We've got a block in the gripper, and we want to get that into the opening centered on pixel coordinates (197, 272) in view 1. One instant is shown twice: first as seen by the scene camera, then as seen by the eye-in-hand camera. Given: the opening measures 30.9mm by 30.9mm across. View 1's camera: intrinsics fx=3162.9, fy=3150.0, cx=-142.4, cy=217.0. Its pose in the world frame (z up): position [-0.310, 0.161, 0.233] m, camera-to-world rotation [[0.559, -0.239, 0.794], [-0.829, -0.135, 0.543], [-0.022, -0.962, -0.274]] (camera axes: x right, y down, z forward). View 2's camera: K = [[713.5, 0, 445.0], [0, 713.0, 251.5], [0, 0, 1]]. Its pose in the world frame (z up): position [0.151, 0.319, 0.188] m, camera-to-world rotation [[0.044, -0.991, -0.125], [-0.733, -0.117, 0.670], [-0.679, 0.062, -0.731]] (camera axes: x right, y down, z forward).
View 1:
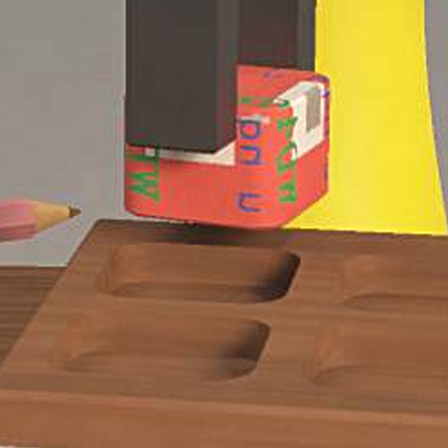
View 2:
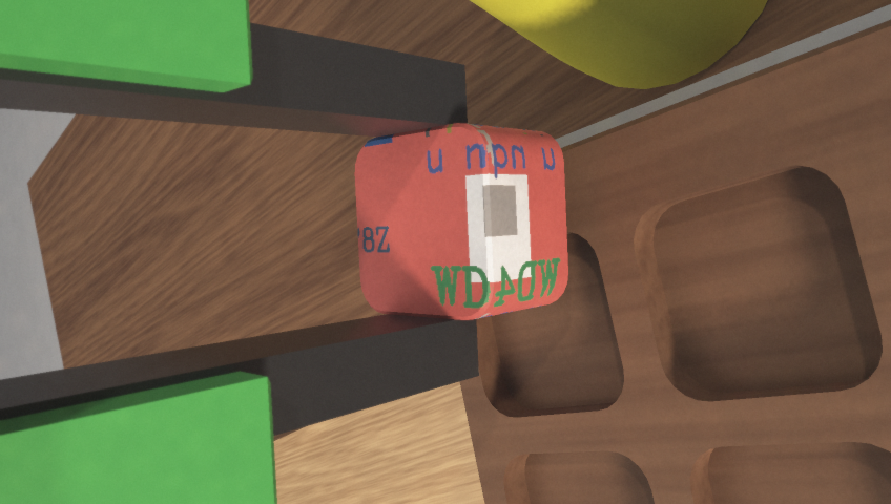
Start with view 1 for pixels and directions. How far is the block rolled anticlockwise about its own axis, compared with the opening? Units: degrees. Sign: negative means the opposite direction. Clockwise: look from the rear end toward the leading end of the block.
-12

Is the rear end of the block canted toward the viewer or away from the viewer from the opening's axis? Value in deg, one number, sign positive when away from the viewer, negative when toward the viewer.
0

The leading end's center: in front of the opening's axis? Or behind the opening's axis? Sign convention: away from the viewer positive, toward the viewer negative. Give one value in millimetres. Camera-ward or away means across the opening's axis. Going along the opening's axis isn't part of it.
19.2

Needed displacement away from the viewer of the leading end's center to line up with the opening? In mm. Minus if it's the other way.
-19.2

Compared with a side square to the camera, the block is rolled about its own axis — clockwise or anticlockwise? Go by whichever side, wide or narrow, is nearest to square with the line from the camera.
clockwise

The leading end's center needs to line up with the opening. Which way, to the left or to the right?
left
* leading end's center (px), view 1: (226, 202)
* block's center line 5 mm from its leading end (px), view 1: (226, 173)
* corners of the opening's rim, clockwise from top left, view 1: (119, 241), (305, 250), (282, 306), (85, 295)
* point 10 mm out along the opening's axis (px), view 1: (198, 212)
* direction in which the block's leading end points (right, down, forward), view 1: [0.02, 0.96, 0.27]
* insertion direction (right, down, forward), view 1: [0.02, 0.96, 0.27]
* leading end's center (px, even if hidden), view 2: (498, 220)
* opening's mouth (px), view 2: (536, 328)
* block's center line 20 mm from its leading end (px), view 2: (416, 224)
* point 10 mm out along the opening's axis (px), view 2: (501, 336)
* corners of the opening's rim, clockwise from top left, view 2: (456, 262), (589, 223), (632, 408), (489, 419)
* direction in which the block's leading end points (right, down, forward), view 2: [0.68, -0.06, 0.73]
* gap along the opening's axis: 6.4 mm
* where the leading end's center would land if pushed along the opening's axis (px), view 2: (520, 219)
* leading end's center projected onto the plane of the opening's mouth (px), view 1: (226, 239)
